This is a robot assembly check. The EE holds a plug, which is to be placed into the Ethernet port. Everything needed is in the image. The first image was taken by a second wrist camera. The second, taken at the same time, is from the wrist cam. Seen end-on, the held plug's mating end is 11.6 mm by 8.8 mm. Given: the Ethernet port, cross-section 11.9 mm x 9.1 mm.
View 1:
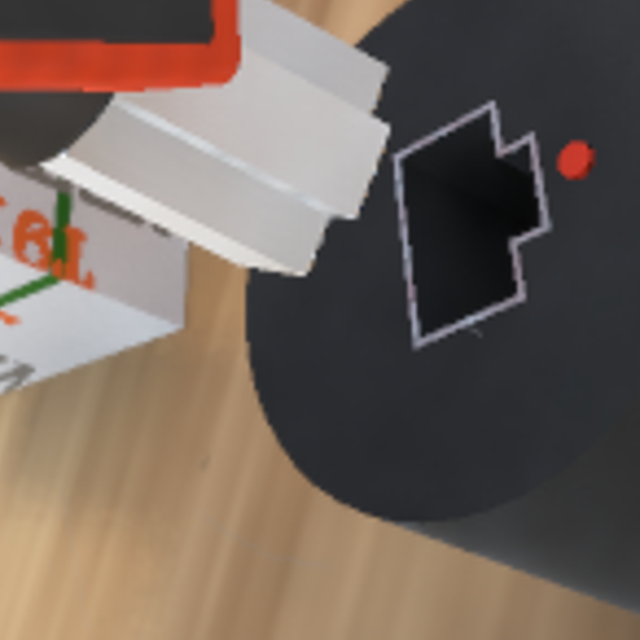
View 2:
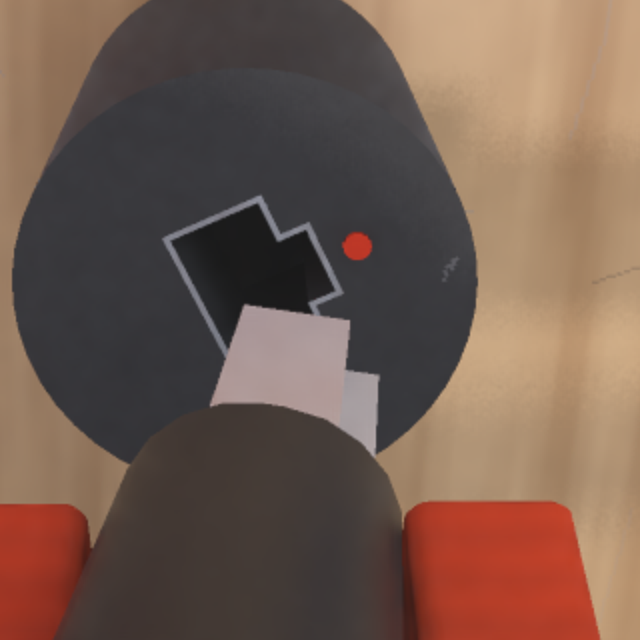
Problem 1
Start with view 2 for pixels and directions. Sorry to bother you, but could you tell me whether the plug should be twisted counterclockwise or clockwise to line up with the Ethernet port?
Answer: Counterclockwise

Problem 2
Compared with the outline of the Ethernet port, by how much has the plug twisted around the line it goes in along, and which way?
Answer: Clockwise, 31.2°.

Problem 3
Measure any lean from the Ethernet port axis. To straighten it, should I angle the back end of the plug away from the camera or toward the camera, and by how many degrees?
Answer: Away from the camera, 4.8 degrees

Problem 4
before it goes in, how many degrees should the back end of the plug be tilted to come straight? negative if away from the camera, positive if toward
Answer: -4.8°

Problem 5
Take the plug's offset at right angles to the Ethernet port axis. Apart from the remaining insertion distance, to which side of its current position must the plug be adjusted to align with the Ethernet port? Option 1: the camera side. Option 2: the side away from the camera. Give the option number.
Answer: 1

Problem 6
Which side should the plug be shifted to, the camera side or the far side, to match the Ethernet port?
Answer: The camera side, 1 mm.

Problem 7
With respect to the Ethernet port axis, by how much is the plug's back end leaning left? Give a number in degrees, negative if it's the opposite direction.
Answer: +6.8
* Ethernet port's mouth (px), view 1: (455, 223)
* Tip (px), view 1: (315, 170)
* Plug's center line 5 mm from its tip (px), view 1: (238, 129)
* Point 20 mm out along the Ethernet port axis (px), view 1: (186, 95)
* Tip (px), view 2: (286, 396)
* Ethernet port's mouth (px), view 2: (249, 290)
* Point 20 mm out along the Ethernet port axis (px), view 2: (250, 441)
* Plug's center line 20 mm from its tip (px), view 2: (248, 579)
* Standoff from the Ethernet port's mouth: 13 mm
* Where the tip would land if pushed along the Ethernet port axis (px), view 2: (281, 308)
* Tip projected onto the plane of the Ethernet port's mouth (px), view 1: (481, 248)

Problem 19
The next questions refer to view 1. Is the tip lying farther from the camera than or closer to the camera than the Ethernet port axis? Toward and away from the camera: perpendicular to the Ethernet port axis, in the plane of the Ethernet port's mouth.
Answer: Closer

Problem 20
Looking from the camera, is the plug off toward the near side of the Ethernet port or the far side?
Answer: Near side

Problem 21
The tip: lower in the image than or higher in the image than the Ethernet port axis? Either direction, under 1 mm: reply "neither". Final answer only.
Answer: neither

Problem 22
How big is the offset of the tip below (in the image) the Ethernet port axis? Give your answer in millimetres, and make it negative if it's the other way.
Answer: +1
